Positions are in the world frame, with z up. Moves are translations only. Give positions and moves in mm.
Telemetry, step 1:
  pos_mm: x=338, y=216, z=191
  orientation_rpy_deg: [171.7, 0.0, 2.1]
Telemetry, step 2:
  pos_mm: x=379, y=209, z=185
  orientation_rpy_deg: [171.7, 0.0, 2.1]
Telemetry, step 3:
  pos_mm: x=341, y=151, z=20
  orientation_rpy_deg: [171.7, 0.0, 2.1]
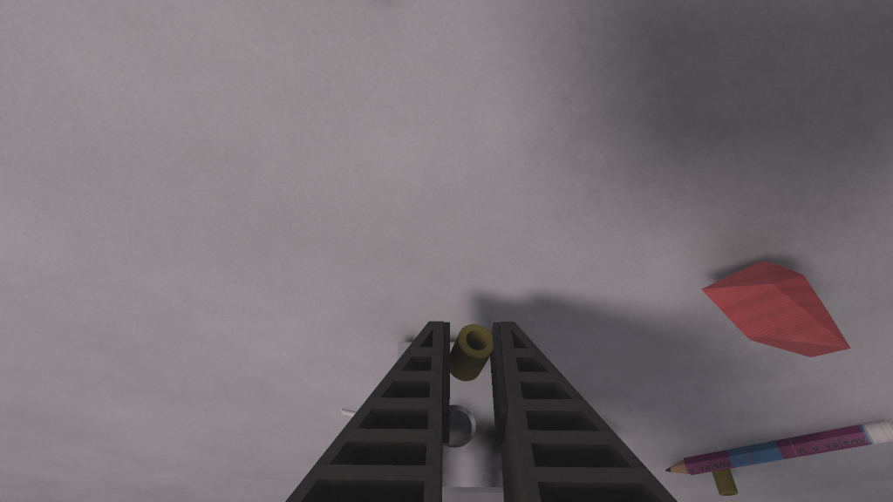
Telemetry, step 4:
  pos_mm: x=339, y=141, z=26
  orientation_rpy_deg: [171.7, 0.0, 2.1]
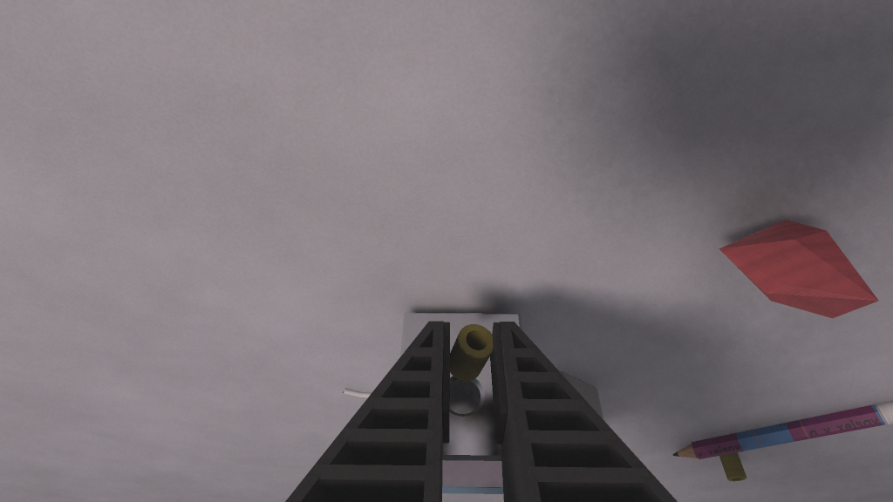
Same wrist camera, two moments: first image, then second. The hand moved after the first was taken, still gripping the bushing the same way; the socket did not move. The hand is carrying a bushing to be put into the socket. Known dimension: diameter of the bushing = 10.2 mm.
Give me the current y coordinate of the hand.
141
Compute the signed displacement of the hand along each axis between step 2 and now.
x=-40, y=-68, z=-159
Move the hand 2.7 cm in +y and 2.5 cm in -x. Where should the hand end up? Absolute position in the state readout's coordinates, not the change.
x=314, y=168, z=26
